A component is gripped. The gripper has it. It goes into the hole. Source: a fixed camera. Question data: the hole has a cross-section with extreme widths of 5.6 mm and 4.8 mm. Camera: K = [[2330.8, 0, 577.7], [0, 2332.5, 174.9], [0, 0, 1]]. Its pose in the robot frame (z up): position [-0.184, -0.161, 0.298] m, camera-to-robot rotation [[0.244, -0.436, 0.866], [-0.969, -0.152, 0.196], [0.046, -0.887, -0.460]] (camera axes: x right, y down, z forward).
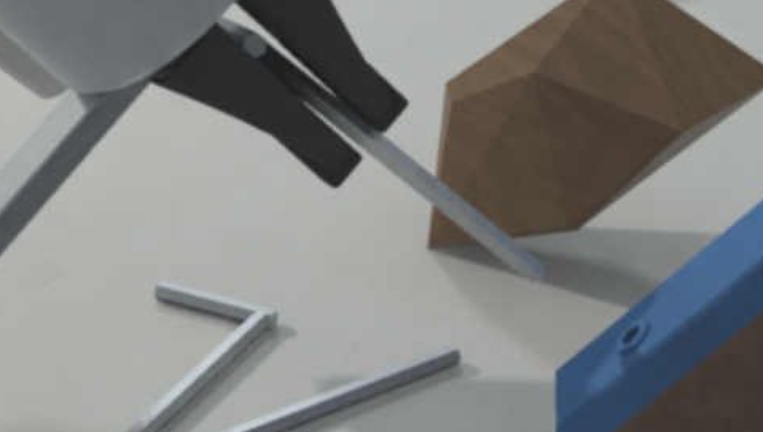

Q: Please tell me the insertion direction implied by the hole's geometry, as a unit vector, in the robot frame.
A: [0.19, -0.70, -0.69]
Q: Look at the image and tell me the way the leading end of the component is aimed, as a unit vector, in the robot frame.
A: [0.34, -0.64, -0.69]
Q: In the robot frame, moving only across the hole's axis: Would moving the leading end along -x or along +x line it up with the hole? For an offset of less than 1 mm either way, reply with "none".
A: -x
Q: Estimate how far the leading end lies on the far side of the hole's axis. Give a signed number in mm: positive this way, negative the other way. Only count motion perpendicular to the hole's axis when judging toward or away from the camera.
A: 7
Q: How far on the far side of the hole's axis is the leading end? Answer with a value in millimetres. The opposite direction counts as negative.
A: 7
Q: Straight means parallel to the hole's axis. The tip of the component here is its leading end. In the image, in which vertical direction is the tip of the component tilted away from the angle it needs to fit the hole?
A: Up
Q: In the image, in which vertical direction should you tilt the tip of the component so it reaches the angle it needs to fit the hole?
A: Down
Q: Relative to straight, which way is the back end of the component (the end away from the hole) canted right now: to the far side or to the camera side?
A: Camera side
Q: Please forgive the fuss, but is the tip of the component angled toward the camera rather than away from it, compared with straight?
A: No
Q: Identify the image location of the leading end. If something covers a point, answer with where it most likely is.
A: (537, 274)
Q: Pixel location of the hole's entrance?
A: (630, 335)
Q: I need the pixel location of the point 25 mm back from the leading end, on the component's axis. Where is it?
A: (456, 209)
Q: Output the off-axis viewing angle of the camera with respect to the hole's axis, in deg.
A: 66 degrees
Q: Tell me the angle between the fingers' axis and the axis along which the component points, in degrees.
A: 4 degrees
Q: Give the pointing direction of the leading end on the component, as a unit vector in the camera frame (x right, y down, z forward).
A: [0.67, 0.56, 0.49]
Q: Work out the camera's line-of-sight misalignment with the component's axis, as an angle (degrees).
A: 60 degrees
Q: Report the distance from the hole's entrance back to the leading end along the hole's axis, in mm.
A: 23 mm
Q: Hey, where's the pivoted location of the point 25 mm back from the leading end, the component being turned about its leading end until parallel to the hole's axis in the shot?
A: (454, 200)
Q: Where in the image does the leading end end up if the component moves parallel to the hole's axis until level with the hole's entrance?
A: (610, 339)
